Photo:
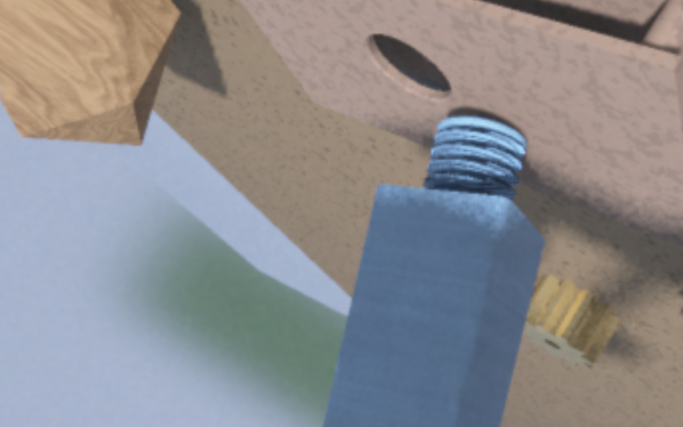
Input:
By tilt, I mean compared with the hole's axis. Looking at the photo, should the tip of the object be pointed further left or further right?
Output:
It should be pointed further right.
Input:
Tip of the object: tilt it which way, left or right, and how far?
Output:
19° to the right
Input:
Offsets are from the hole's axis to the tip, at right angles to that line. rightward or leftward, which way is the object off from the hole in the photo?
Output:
rightward
